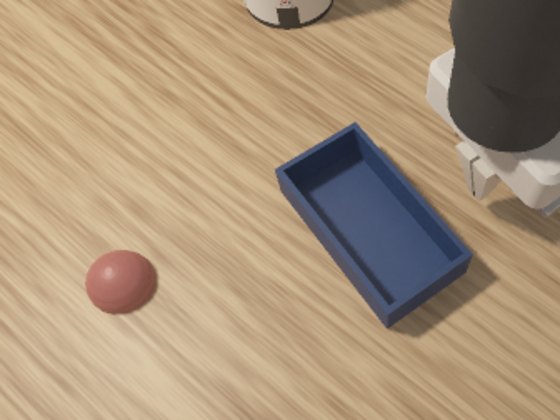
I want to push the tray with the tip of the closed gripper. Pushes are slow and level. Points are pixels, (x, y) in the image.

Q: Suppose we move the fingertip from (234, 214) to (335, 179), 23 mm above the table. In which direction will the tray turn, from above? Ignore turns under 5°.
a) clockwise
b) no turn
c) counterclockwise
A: a
